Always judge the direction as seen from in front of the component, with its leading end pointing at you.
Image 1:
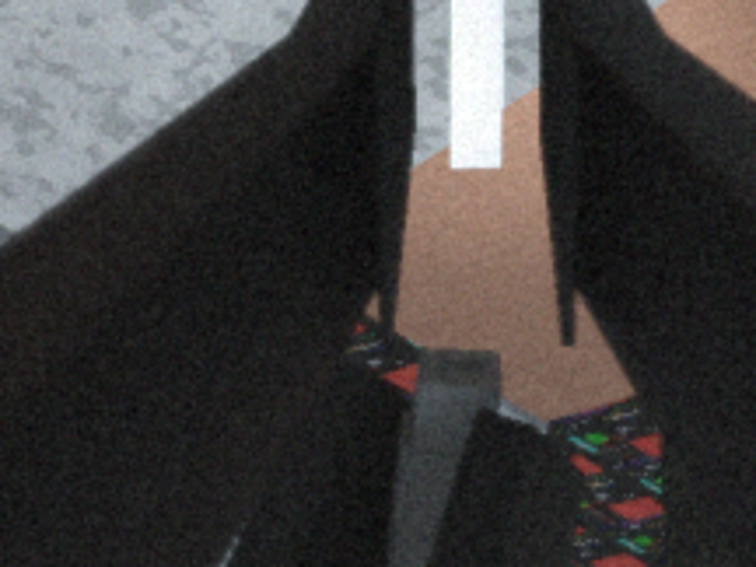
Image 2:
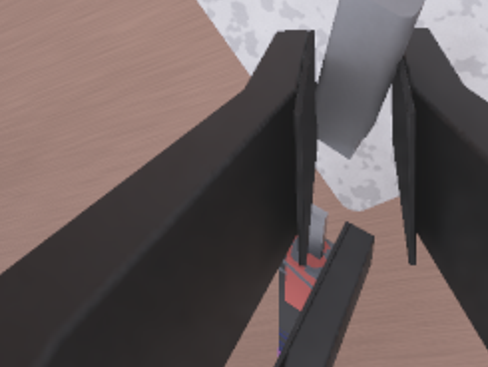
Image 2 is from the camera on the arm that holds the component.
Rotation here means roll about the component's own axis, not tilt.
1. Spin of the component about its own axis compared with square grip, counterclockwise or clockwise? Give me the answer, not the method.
counterclockwise
